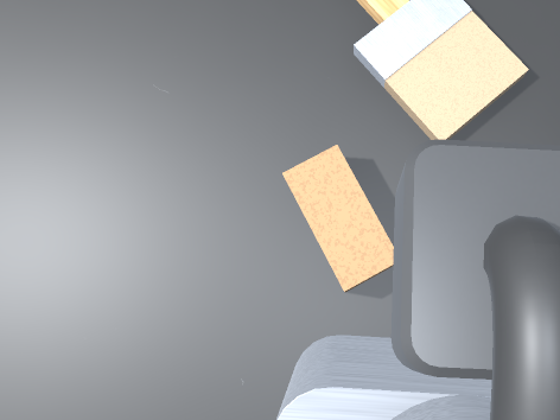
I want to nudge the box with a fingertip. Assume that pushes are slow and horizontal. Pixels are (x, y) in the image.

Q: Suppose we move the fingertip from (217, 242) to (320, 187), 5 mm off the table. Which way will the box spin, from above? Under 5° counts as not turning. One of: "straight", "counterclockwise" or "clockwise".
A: clockwise
